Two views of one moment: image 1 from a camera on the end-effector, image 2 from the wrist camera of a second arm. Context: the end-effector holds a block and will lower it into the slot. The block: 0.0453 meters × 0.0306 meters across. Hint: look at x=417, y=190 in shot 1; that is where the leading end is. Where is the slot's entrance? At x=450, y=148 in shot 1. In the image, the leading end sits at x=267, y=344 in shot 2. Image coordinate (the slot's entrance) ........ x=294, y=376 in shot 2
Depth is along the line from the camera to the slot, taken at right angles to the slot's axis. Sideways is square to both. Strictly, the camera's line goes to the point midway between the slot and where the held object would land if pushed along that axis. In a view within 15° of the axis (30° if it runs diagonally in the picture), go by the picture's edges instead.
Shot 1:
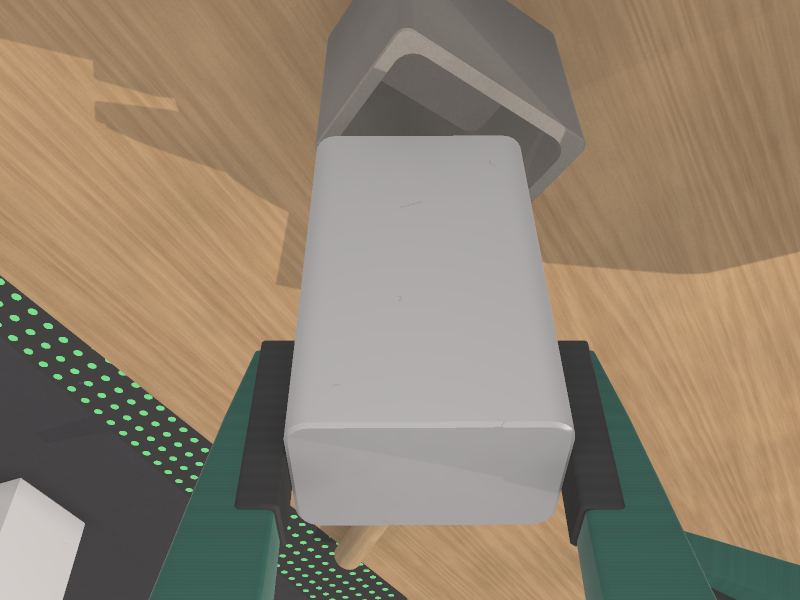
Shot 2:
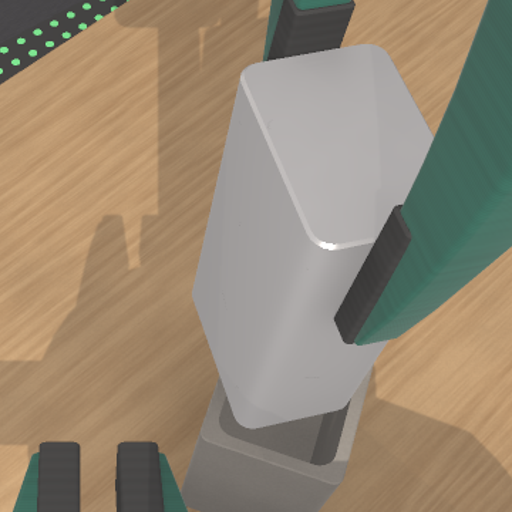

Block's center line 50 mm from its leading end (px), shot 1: x=423, y=353
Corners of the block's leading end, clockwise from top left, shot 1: x=318, y=136, x=519, y=136, x=506, y=237, x=327, y=238
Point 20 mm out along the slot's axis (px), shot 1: x=454, y=202
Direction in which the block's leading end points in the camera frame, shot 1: [-0.01, -0.71, 0.70]
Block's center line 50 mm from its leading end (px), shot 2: x=314, y=228
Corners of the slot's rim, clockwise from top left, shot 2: x=261, y=291, x=370, y=325, x=331, y=470, x=214, y=430
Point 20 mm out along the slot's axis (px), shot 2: x=313, y=339
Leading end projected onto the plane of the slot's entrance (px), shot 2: x=262, y=357
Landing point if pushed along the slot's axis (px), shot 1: x=417, y=171

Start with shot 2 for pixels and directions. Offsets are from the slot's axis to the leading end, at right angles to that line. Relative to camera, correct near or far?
Near

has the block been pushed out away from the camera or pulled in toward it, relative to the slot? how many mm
pushed out away from the camera, 1.6 mm

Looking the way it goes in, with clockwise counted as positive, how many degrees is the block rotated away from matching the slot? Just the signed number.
-34

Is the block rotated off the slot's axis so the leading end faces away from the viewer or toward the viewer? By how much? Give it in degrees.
0°

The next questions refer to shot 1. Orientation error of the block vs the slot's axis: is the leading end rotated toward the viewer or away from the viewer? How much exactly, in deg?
0°

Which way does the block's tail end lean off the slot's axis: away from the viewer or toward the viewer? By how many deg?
0°
